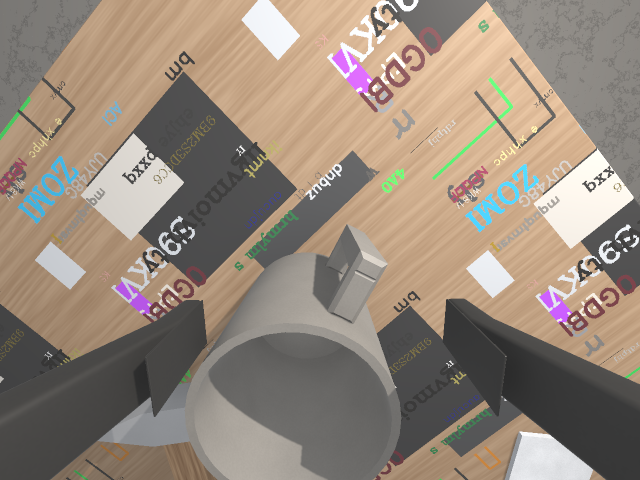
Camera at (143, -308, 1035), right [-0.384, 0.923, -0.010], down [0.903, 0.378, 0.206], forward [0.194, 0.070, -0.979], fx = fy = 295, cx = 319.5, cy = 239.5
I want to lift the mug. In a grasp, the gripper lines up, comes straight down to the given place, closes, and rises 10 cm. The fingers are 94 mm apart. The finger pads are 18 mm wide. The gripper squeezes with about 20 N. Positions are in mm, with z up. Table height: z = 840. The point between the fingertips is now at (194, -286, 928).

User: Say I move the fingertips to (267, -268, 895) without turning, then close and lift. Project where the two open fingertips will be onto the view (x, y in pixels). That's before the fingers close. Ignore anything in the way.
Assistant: (217, 415) and (387, 415)

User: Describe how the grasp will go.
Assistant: It slips out as the fingers close.
